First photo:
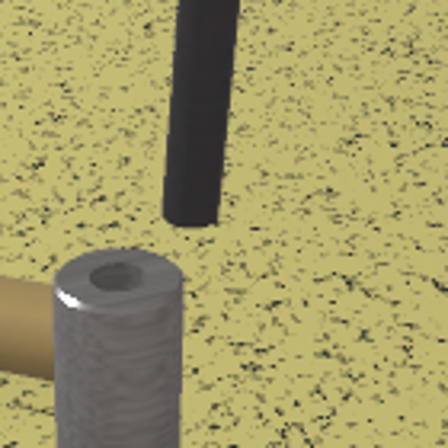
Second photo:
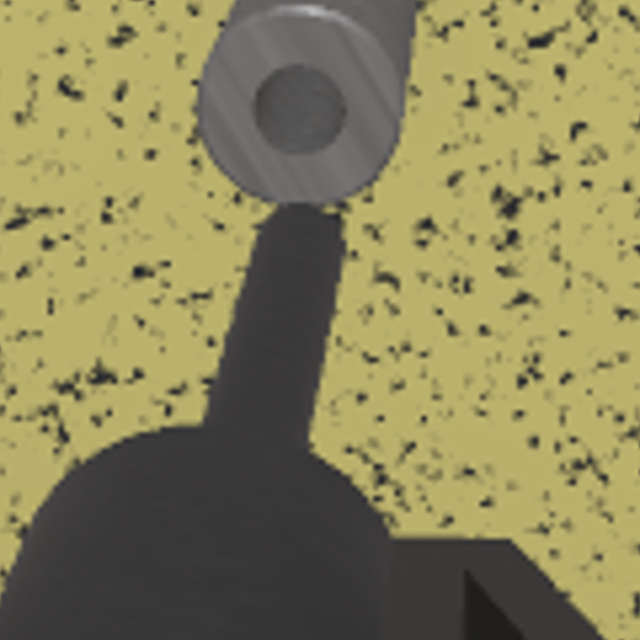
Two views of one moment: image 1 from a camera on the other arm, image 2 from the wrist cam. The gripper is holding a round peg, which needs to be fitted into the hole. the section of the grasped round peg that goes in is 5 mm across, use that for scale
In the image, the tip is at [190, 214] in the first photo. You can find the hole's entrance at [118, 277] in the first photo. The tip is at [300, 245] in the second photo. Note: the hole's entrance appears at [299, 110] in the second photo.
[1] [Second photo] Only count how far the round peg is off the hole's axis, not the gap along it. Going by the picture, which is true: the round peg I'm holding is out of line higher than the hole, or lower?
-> lower

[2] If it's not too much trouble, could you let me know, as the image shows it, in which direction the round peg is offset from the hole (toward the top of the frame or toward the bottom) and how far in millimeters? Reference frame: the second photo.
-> Toward the bottom of the frame, 6.2 mm

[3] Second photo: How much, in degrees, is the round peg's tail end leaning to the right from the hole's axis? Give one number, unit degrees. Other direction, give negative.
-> -1

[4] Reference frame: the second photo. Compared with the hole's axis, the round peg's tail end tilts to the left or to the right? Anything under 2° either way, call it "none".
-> none

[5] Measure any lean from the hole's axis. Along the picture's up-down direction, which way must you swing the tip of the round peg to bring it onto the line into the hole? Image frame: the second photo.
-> Downward

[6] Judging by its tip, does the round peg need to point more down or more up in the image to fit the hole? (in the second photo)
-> down
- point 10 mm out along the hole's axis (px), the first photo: [118, 171]
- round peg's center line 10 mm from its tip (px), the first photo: [199, 104]
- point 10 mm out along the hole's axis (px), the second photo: [287, 152]
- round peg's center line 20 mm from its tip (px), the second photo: [268, 379]
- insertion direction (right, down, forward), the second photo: [-0.02, -0.35, 0.94]
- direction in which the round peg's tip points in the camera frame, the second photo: [0.00, -0.40, 0.92]
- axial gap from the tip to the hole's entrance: 6.2 mm
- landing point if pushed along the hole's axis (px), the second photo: [307, 216]
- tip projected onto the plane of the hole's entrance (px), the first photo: [188, 279]
